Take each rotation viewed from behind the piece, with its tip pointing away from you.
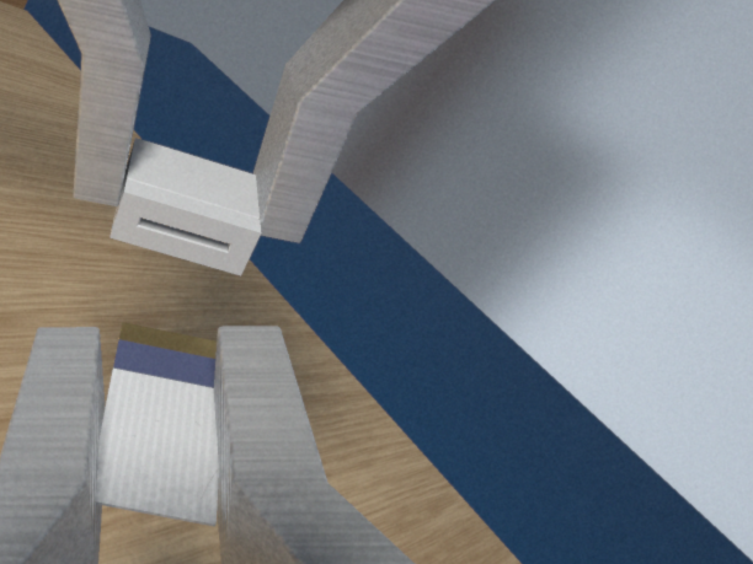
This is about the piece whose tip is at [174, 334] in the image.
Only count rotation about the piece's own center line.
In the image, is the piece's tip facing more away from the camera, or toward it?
away
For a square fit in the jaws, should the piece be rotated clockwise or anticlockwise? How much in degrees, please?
10 deg anticlockwise
